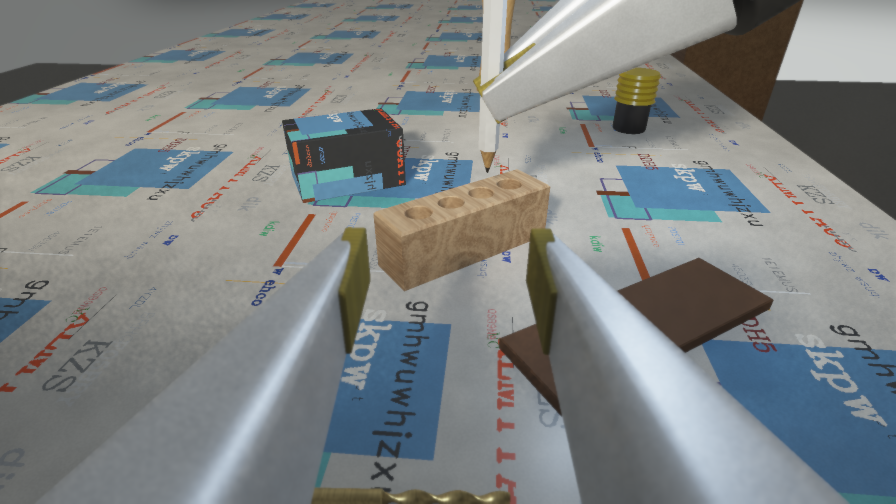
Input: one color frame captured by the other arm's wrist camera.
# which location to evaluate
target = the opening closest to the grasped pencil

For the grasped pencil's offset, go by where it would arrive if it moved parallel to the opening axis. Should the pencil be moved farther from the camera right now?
No
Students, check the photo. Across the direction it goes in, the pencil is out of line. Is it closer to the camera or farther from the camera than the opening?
Farther
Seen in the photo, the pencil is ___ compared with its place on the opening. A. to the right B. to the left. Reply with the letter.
A
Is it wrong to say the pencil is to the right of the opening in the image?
No
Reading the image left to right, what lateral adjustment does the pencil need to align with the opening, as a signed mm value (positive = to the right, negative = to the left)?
-2.8 mm
